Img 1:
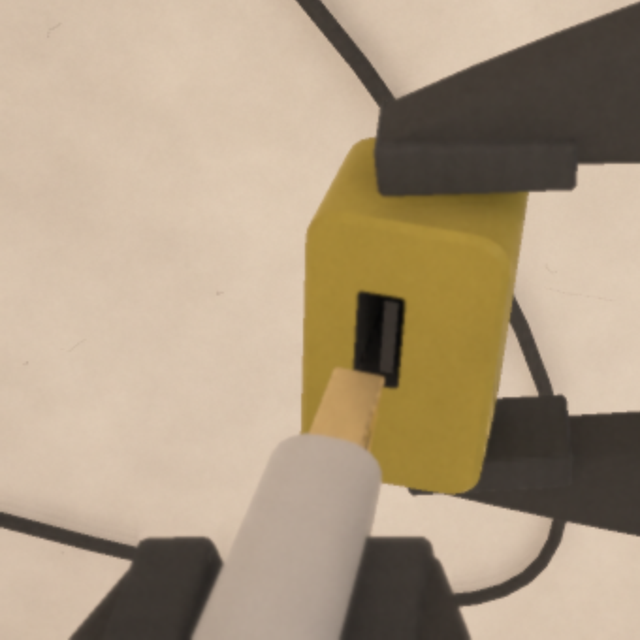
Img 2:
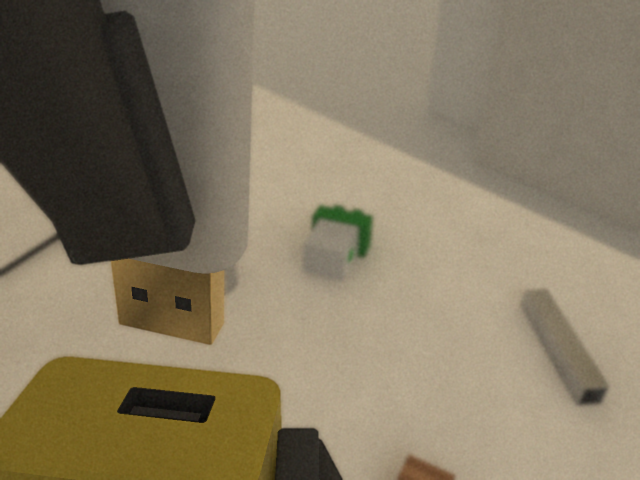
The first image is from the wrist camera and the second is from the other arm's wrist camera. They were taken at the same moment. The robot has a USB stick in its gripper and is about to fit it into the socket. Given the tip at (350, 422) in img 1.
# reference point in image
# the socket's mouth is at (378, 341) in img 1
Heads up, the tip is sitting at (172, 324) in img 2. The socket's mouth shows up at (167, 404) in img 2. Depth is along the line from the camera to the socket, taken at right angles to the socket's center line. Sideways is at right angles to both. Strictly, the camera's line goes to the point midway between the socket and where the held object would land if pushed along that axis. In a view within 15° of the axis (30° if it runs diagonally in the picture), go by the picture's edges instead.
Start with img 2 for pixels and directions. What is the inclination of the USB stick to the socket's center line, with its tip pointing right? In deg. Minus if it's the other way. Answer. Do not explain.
-4
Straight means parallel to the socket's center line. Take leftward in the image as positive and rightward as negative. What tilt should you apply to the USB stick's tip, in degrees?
-4°
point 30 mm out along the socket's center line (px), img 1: (289, 577)
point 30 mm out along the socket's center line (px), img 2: (133, 209)
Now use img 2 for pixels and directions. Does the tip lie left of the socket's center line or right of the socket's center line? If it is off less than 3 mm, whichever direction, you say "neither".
neither
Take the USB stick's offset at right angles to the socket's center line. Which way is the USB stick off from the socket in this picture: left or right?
right
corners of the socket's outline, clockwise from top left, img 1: (357, 290), (406, 298), (398, 389), (352, 382)
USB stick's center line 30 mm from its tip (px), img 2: (157, 83)
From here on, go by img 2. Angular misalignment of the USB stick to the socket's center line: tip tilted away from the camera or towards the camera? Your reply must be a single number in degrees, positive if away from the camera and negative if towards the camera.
4
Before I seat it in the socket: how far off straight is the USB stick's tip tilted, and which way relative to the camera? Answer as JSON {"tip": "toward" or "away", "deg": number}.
{"tip": "away", "deg": 4}
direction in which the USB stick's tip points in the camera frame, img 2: [-0.09, 0.84, 0.54]
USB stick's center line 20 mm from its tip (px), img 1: (292, 592)
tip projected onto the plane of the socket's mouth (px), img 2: (185, 411)
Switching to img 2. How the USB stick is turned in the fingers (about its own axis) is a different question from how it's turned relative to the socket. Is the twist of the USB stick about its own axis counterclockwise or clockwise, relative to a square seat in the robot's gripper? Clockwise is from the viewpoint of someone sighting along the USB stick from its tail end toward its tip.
clockwise
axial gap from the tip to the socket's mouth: 0.0148 m
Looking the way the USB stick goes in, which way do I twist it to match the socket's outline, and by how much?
Counterclockwise, 4°
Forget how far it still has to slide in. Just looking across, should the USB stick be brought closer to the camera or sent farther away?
farther away
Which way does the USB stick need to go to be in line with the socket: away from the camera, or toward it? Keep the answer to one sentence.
It needs to go away from the camera.
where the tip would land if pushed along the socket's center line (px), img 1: (388, 321)
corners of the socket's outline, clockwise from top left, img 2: (131, 386), (216, 395), (205, 423), (115, 413)
